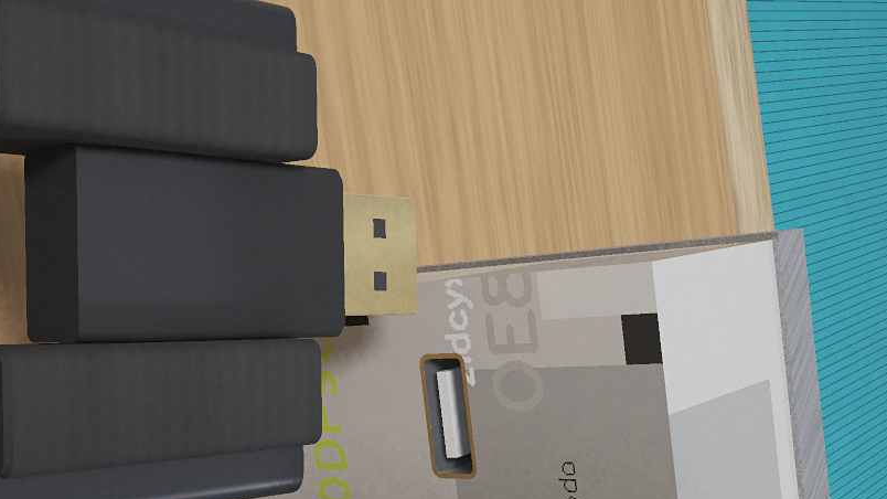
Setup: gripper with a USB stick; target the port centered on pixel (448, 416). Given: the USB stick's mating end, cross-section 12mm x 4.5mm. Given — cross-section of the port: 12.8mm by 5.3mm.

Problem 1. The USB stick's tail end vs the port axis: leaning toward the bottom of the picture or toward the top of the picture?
Up
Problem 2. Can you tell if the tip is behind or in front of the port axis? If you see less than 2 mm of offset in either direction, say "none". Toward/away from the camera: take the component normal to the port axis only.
In front
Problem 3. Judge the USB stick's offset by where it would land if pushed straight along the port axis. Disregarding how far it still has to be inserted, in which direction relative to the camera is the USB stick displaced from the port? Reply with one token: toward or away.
toward
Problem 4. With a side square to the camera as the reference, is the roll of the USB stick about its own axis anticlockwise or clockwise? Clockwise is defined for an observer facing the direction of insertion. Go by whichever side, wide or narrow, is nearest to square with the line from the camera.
Anticlockwise
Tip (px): [401, 257]
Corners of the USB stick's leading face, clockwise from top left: [384, 201], [416, 198], [418, 314], [386, 315]
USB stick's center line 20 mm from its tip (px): [256, 252]
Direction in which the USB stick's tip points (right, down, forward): [0.65, -0.01, 0.76]
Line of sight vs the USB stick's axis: 42.1°
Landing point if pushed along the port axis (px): [442, 251]
